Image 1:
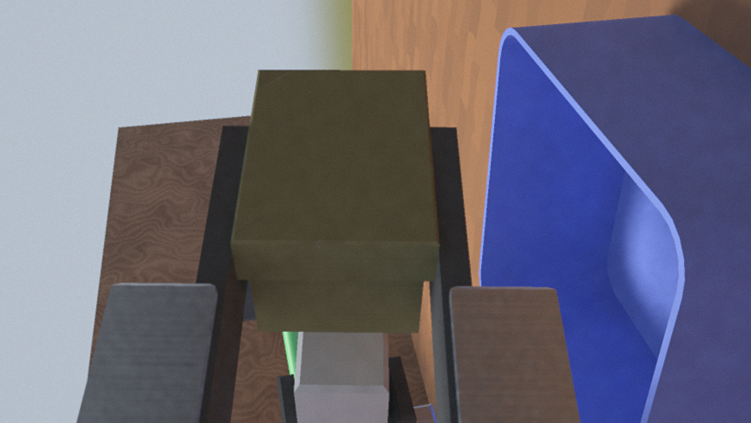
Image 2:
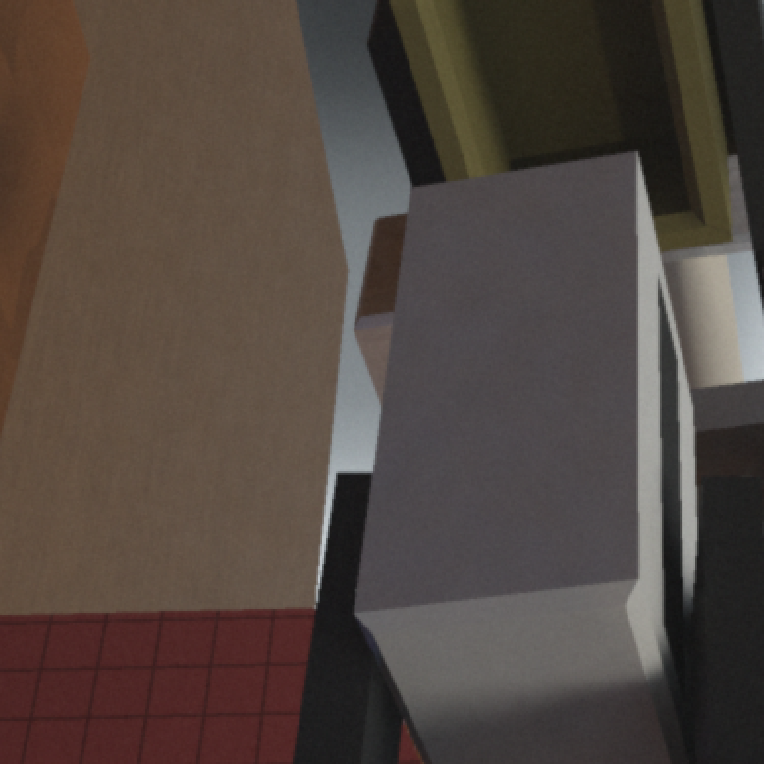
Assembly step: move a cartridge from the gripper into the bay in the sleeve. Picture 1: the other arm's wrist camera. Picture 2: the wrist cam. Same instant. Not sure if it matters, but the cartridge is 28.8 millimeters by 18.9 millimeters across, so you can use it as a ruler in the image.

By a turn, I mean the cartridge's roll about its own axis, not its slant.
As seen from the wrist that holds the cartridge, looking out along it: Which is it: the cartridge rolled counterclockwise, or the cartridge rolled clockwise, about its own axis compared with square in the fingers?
counterclockwise
